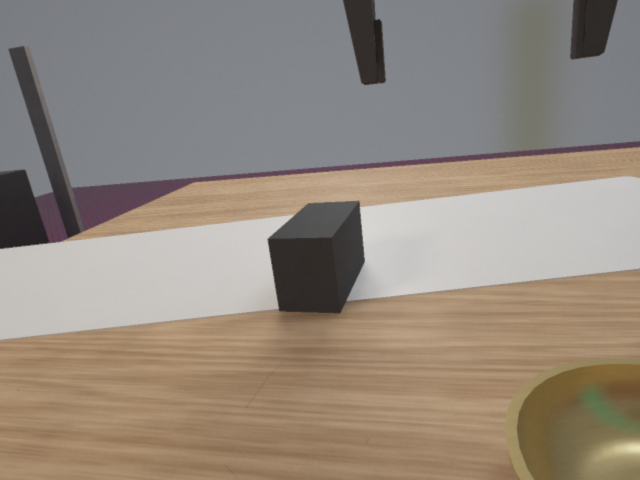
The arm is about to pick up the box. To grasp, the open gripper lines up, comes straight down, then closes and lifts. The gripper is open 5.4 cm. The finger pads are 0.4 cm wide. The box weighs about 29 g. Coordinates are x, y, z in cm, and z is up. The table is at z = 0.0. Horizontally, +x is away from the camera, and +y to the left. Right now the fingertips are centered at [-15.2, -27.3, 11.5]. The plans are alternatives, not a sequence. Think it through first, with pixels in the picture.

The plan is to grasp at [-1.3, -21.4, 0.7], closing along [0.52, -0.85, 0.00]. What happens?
Open fingertips: [286, 269] and [353, 247]
Their height above the table: 0.7 cm
Way in: clear.
The fingers overlap it by 3.6 cm from their tips.
They meet a corner or a slope.
That's too steep for friction to hold.
Answer: It slips out as the fingers close.

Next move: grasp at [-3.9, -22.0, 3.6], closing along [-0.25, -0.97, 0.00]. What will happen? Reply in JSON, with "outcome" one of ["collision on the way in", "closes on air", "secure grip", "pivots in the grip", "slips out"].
Open fingertips: [284, 230] and [369, 227]
Their height above the table: 3.6 cm
Way in: clear.
The fingers overlap it by 0.8 cm from their tips.
Width at the pads: 3.5 cm
Once gripped, the pads press on it head-on.
Weight: about 29 g
Center of mass: [322, 251], 0.3 cm horizontally from the middle of where it's gripped
The pads can hold that.
Answer: {"outcome": "secure grip"}
